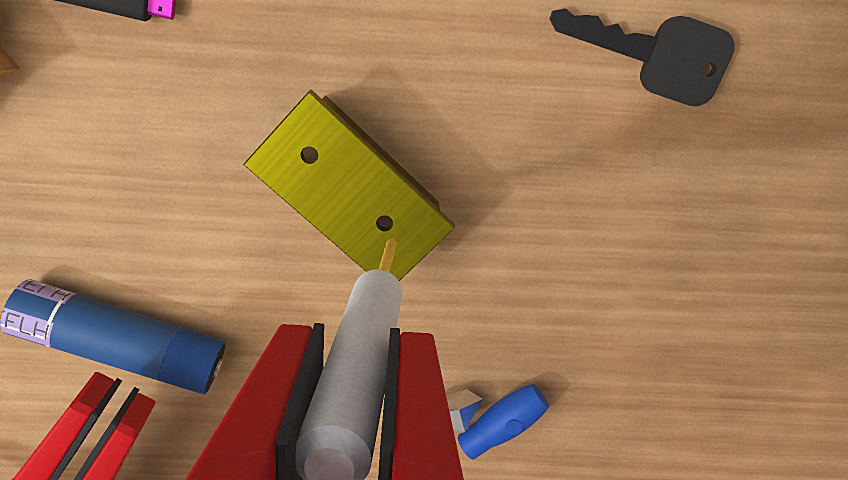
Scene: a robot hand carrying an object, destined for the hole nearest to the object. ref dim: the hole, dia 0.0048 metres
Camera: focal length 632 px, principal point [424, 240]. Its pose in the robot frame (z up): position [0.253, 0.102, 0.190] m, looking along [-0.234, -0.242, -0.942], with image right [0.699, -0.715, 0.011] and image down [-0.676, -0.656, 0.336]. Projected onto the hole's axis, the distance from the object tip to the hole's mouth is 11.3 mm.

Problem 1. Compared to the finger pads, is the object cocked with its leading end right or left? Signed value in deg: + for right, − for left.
3

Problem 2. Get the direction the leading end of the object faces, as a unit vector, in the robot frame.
[0.03, -0.04, -1.00]

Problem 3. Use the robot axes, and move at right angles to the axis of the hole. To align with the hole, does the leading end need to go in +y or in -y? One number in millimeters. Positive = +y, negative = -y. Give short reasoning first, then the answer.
Move right ≈ -2.8 mm, along [0.59, -0.81, 0.00]
Move away from the camera ≈ -0.2 mm, along [-0.81, -0.59, 0.00]
y: -2.8 × -0.81 + -0.2 × -0.59 = 2.4 mm
So: 2.4

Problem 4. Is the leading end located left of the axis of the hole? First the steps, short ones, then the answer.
Leading end at [392, 238], hole at [384, 223]
Gap along the axis ≈ 11.3 mm
Pushed straight in, it lands at [394, 225]
Its miss has a component of 9.8 px right
Scale that way ≈ 3.54 px/mm
Offset = 9.8 / 3.54 = 2.8 mm
So: No

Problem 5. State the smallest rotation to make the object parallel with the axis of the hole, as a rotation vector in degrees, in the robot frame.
[3, 2, 0]

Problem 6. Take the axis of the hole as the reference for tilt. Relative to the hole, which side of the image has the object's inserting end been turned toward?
Right

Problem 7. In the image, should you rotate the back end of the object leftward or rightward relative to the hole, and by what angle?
Rightward, 3°

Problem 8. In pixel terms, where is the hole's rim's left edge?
[376, 222]

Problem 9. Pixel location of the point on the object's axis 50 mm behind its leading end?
[369, 323]

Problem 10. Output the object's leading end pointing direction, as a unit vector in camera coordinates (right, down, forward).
[0.04, -0.33, 0.94]

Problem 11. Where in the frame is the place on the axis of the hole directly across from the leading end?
[382, 236]
